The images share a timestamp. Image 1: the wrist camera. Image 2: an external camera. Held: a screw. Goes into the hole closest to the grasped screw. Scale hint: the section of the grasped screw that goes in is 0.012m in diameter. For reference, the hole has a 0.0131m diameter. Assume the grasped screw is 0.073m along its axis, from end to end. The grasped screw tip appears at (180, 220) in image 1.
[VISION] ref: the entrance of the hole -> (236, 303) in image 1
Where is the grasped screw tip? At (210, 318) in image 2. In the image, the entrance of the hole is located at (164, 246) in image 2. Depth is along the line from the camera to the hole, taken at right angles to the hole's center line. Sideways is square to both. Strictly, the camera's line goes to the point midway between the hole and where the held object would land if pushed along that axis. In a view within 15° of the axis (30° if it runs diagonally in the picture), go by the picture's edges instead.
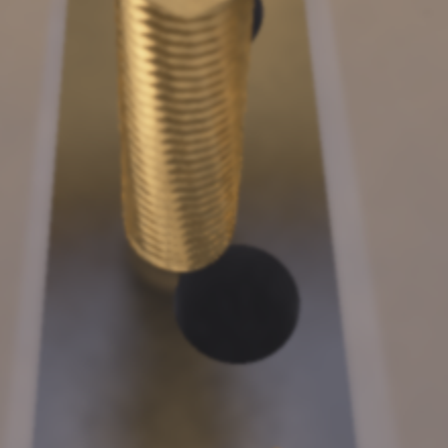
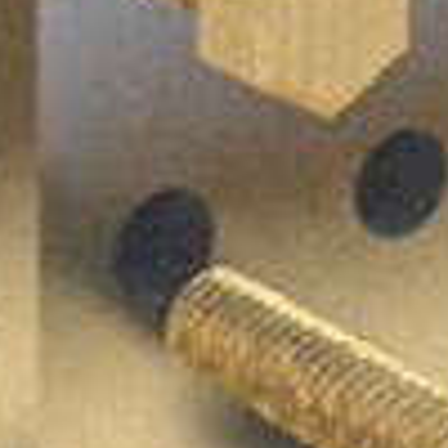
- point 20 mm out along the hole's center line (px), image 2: (277, 313)
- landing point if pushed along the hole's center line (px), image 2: (202, 313)
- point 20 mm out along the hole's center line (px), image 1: (243, 225)
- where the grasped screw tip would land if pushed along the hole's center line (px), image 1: (180, 225)

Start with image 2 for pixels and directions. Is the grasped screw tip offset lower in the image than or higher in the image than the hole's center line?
lower

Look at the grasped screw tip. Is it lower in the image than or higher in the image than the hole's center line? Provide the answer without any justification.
lower

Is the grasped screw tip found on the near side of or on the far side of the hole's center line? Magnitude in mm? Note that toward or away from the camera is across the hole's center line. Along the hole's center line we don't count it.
far side, 9.5 mm
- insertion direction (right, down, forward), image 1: [0.00, 0.54, 0.84]
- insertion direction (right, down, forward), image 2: [-0.51, -0.21, 0.83]
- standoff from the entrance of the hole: 1.4 mm
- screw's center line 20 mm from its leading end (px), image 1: (181, 136)

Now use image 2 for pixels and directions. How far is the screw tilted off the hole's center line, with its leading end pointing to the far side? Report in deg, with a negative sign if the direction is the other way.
0

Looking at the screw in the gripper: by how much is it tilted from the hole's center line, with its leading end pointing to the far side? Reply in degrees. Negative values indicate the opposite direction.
0

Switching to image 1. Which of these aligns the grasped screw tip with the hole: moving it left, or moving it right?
right

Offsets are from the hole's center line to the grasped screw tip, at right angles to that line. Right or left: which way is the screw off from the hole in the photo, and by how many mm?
Left, 6.3 mm
